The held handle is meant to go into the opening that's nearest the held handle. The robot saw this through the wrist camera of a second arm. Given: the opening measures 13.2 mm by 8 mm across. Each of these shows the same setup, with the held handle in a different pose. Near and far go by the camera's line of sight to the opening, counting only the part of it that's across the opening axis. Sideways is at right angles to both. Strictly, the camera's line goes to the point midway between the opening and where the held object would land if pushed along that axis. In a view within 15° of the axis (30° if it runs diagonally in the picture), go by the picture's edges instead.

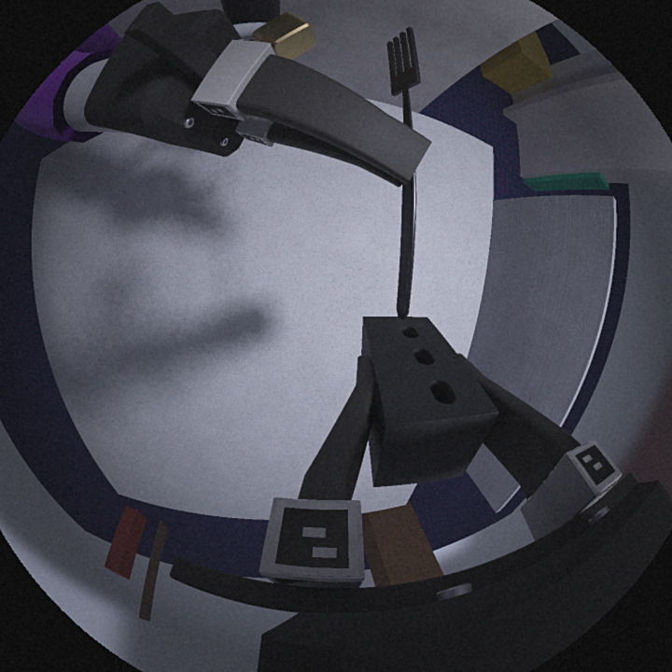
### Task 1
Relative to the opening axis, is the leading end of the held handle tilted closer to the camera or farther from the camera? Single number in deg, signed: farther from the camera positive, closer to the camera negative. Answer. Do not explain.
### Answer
0

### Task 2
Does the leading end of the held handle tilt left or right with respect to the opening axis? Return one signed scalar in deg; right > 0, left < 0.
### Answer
0

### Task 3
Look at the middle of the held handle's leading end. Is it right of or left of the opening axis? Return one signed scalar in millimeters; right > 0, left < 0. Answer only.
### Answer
-4.7
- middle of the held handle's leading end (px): (401, 318)
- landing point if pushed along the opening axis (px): (399, 334)
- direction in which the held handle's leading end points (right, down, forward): [0.01, 0.89, 0.46]

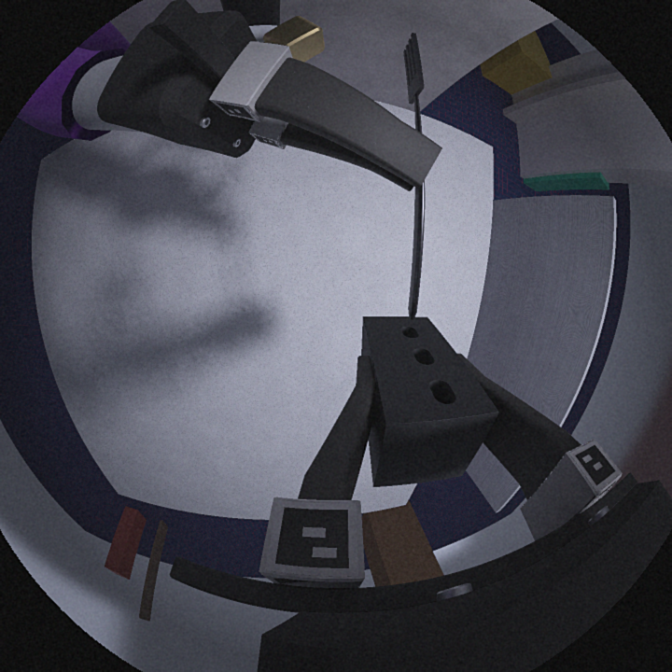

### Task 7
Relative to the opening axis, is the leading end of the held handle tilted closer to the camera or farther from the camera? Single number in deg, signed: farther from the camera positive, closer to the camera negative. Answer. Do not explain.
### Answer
0

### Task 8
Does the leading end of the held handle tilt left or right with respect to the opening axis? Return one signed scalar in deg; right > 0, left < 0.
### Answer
0

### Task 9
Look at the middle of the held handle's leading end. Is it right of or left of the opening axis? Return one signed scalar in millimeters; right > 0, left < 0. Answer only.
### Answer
0.0
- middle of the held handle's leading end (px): (411, 317)
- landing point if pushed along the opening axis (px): (409, 332)
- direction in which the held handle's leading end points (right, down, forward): [0.01, 0.89, 0.45]

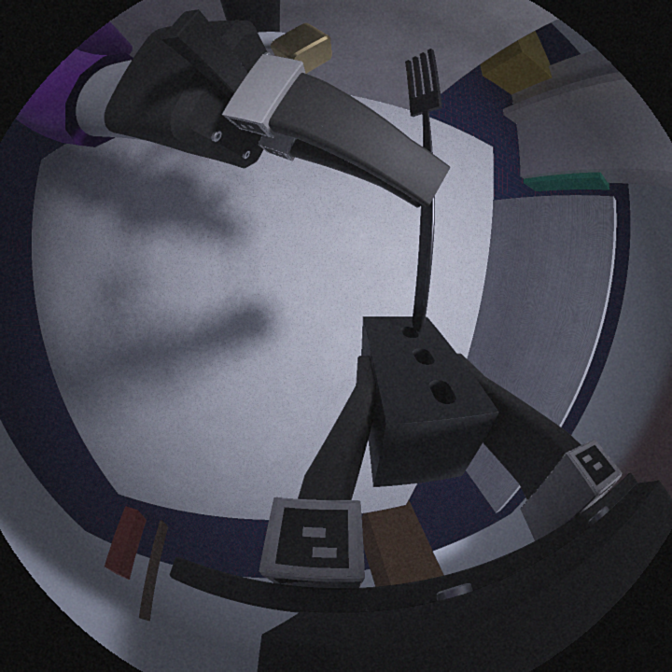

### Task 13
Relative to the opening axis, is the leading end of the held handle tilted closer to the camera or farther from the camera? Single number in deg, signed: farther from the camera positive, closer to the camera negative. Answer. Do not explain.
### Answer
0

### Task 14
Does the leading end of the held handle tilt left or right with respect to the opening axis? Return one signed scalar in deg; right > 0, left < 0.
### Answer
0

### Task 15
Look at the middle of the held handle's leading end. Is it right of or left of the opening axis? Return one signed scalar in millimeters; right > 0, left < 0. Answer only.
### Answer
3.7
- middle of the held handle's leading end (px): (417, 330)
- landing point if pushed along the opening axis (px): (417, 330)
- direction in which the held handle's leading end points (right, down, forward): [0.01, 0.89, 0.45]

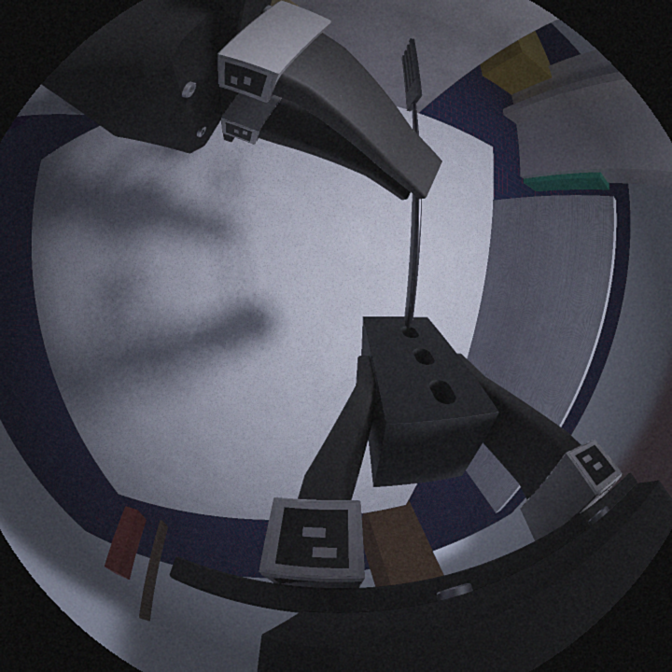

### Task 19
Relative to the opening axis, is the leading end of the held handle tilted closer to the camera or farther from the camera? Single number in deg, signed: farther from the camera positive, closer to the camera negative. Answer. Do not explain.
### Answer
0

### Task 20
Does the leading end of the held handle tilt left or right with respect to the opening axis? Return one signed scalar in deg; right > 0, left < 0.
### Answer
0

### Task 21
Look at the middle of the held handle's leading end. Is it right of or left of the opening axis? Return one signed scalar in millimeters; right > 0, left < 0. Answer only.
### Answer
-1.4
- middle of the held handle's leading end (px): (407, 326)
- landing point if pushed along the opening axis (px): (407, 331)
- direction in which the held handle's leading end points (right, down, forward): [0.01, 0.89, 0.45]

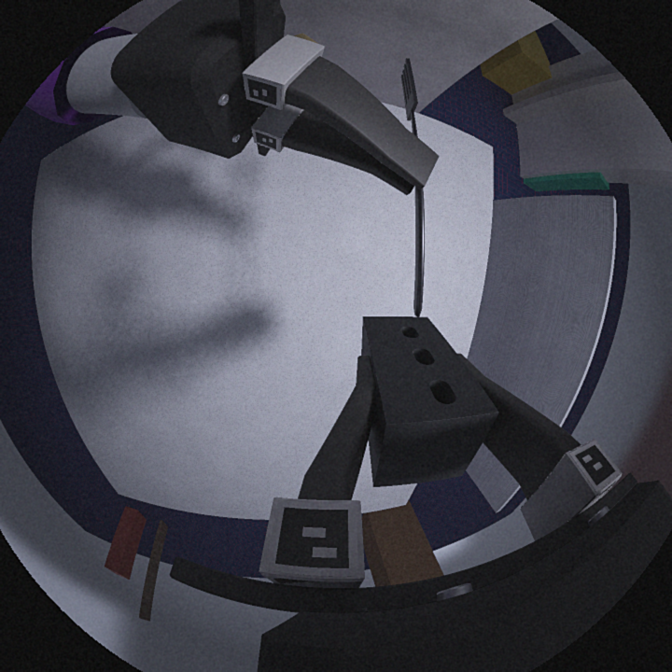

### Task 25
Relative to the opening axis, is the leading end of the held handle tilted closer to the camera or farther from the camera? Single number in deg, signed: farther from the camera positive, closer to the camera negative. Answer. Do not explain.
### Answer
-9

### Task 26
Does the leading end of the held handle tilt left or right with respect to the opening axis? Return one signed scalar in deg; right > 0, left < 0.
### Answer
3

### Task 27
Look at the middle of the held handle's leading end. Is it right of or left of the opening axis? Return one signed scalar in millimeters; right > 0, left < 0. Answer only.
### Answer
2.6
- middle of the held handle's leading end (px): (417, 315)
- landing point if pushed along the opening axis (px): (414, 332)
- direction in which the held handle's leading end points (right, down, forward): [0.01, 0.96, 0.29]

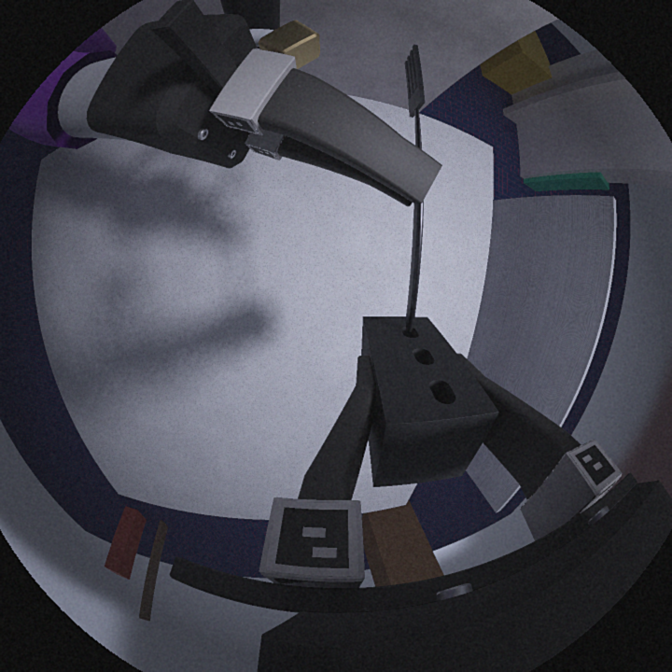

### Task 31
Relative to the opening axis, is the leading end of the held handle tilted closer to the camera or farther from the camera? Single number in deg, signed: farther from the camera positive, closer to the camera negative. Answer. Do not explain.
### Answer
0

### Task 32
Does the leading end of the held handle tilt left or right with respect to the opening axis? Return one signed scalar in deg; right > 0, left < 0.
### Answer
0

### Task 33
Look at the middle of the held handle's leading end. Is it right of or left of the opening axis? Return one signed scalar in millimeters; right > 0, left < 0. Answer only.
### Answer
-0.6
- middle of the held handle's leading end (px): (408, 329)
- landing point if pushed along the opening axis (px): (408, 330)
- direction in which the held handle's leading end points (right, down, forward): [0.01, 0.89, 0.45]

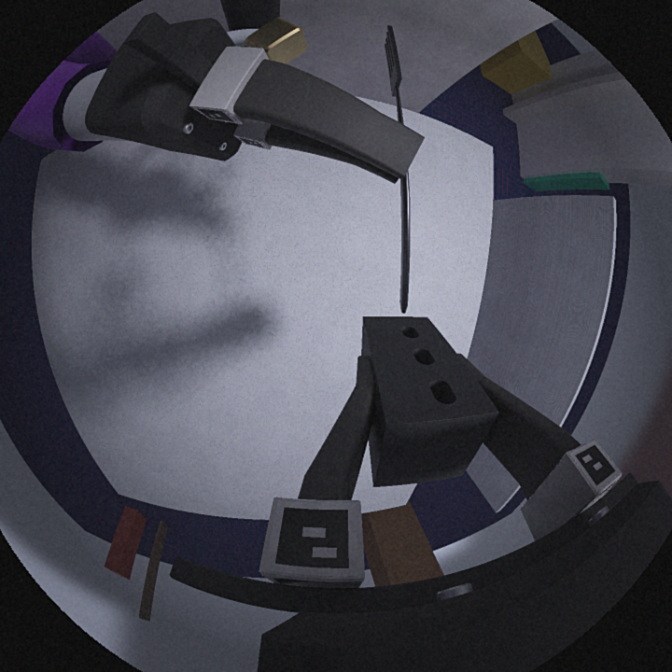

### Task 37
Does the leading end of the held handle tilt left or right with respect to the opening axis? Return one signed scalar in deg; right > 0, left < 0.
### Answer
2

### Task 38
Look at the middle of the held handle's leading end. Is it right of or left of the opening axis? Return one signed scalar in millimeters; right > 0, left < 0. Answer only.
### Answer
-4.4
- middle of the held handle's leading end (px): (403, 311)
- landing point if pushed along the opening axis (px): (400, 332)
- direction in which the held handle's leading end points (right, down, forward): [0.05, 0.89, 0.45]

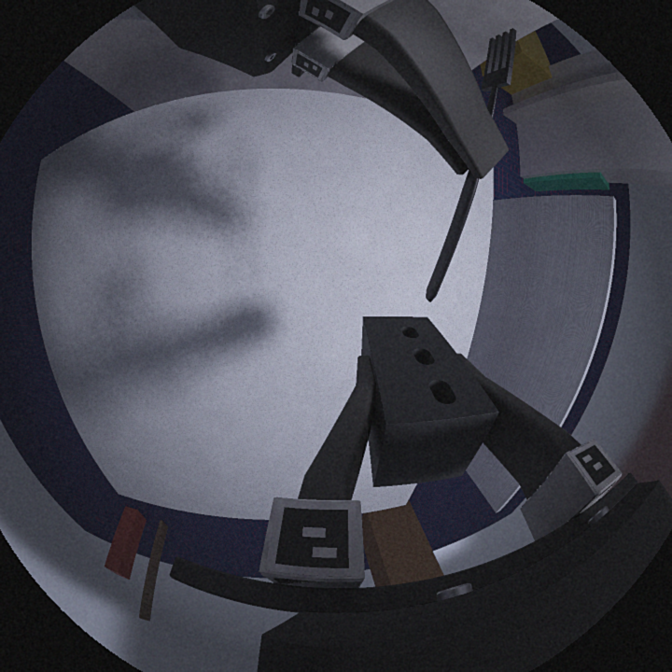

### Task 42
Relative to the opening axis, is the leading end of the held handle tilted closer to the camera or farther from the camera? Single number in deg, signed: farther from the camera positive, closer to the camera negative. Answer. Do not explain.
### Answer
6

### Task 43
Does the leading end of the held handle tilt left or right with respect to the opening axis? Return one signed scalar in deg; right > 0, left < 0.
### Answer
-15

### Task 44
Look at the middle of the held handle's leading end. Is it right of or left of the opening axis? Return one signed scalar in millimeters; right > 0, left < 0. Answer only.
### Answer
7.1
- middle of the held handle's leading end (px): (428, 299)
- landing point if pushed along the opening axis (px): (423, 332)
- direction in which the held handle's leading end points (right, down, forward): [-0.20, 0.78, 0.59]
